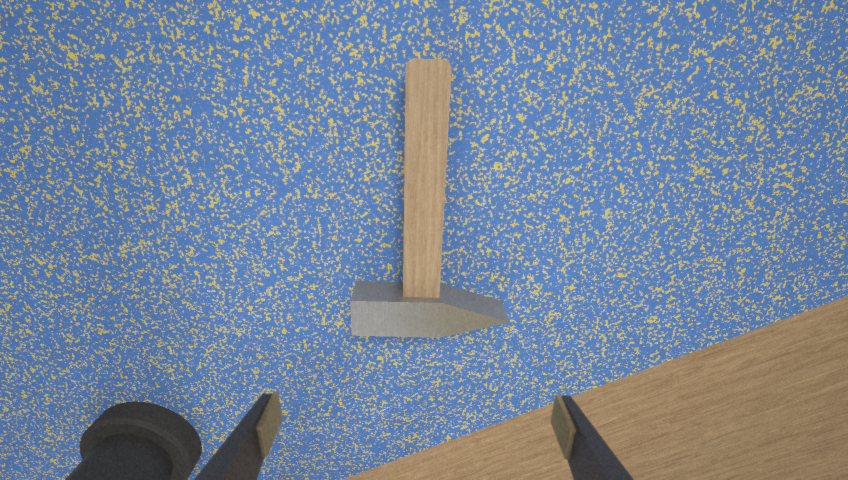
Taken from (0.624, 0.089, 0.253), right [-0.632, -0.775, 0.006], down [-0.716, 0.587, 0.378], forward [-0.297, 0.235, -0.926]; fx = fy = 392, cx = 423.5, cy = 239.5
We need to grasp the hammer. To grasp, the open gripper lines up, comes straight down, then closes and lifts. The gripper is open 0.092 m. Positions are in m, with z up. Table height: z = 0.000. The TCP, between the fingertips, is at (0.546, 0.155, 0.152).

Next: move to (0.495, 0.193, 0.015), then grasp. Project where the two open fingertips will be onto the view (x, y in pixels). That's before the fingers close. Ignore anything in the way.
(359, 328) and (486, 329)

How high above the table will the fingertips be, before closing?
0.015 m

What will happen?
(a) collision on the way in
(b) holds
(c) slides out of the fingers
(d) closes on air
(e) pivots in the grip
a

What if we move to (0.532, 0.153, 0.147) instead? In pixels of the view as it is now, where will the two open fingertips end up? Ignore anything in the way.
(316, 415) and (573, 417)

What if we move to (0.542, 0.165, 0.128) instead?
(289, 377) and (516, 379)
